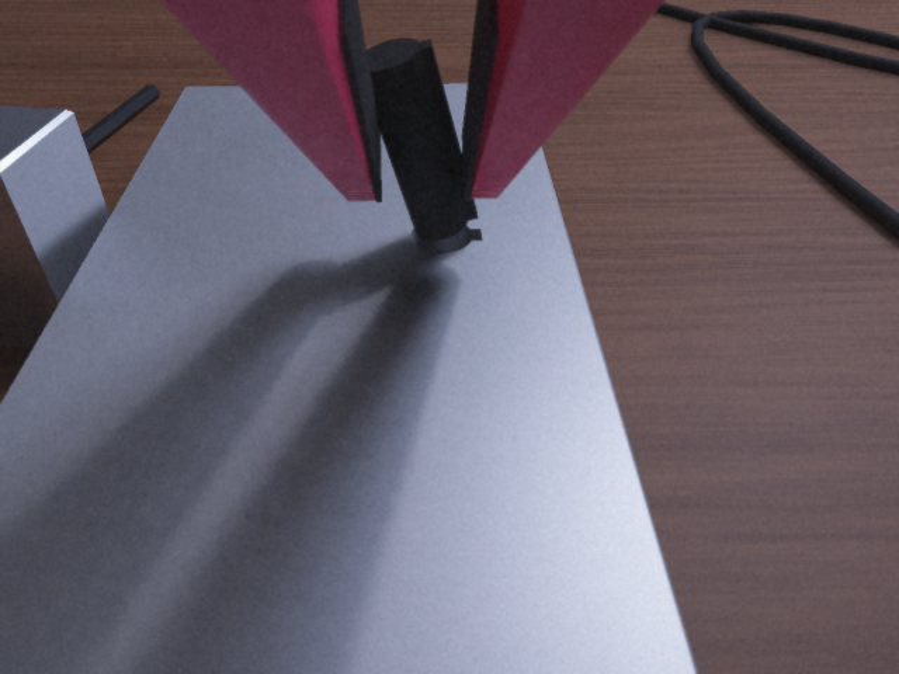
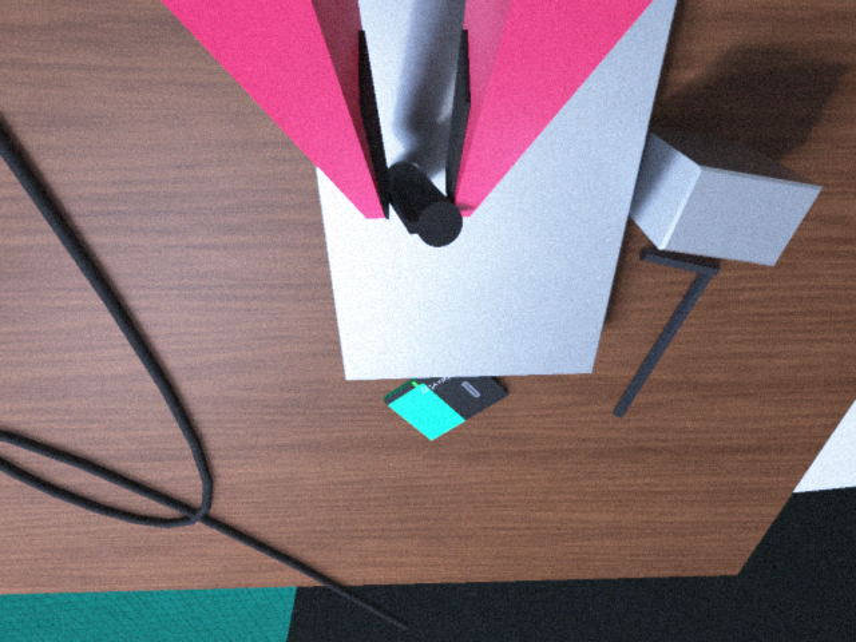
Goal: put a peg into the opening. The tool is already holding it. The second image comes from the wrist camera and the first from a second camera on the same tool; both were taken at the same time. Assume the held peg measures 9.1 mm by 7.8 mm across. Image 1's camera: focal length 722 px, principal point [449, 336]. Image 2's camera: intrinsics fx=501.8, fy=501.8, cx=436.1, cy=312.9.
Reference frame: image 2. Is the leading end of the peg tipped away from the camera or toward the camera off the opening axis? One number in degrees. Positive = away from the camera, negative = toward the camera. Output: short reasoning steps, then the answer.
Leading end at [404, 182]
20 mm back along its center line: [432, 215]
If it were straight, that would be at [403, 223]
The difference has a component of 8.3 px toward the camera
At about 5.44 px/mm, that's 8.3 / 5.44 = 1.5 mm
Its tail end leans asin(1.5 / 20) = 4° that way, so its leading end points away from the camera
=> +4
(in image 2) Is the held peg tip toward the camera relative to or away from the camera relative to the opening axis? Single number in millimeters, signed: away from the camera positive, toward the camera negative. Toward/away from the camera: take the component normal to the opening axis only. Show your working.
Image 2: leading end at [404, 182], opening at [405, 181]
Image 1: leading end at [441, 222], opening at [441, 235]
Let g be the gap along the axis, d the offset away from image 2's camera, and s the offset to the right in image 2
s ≈ 0.0 mm
In image 2 it looks 0.1 mm out along the axis: 0.34 g + 0.94 d = 0.1
In image 1 it looks 1.7 mm out along the axis: 0.84 g + 0.55 d + 0.03 s = 1.7
Solving: g = 2.6 mm, d = -0.8 mm
=> -0.8
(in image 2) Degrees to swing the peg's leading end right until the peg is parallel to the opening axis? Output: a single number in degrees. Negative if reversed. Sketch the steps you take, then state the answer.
Leading end at [404, 182]
20 mm back along its center line: [432, 215]
If it were straight, that would be at [403, 223]
The difference has a component of 28.8 px right
At about 5.86 px/mm, that's 28.8 / 5.86 = 4.9 mm
Its tail end leans asin(4.9 / 20) = 14° that way, so its leading end points left
=> +14
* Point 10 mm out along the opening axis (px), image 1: [441, 172]
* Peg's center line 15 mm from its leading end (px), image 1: [411, 128]
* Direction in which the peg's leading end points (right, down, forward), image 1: [0.24, 0.68, 0.69]
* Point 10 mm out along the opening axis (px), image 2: [404, 200]
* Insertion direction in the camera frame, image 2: [-0.04, -0.57, 0.82]
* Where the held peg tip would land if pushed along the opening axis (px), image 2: [405, 177]
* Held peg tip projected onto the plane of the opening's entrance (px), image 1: [441, 238]
